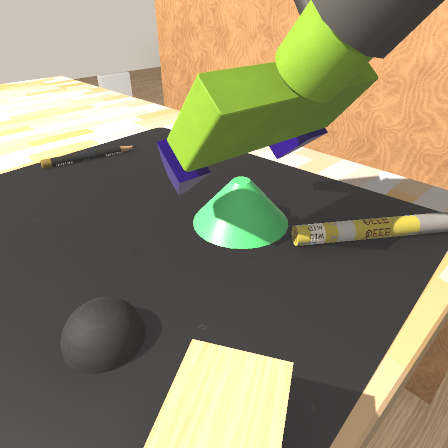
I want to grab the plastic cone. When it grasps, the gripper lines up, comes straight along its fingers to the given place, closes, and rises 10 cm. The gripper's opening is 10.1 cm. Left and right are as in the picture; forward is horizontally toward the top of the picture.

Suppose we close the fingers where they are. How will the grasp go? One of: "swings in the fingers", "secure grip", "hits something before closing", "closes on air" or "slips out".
closes on air
